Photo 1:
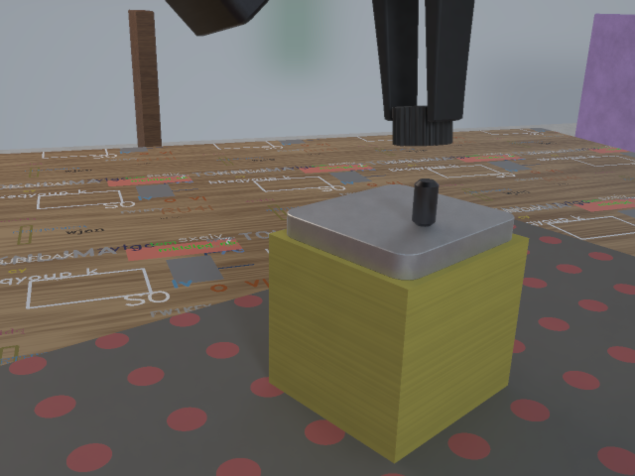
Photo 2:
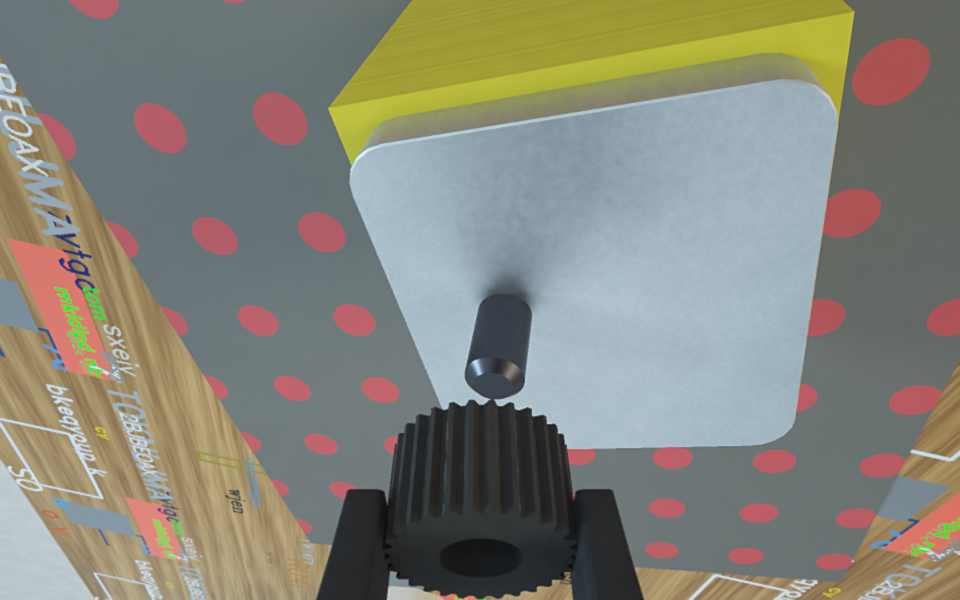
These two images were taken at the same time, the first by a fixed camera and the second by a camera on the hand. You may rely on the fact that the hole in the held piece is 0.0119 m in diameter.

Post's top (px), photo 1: (427, 180)
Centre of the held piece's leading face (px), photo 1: (422, 143)
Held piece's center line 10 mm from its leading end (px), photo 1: (422, 121)
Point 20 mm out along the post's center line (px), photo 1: (430, 138)
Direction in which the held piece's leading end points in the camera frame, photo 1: [0.04, 0.98, 0.22]
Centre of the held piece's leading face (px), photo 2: (480, 453)
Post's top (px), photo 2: (493, 386)
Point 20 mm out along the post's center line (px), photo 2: (477, 479)
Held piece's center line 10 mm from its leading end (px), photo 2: (480, 511)
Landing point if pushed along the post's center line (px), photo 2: (494, 370)
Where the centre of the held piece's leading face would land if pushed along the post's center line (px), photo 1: (419, 181)

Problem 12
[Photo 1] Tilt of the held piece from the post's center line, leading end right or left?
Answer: Right

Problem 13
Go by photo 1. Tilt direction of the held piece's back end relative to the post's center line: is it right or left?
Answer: Left

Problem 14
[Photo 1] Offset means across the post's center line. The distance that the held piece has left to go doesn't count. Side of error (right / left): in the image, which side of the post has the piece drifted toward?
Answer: Left

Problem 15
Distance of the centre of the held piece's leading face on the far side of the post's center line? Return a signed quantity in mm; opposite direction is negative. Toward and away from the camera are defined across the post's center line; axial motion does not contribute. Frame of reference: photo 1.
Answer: -2.7

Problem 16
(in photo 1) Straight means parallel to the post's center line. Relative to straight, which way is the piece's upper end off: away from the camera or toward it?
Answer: Its upper end is off away from the camera.

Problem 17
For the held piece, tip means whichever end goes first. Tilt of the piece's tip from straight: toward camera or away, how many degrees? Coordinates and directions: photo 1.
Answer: Toward, 7°
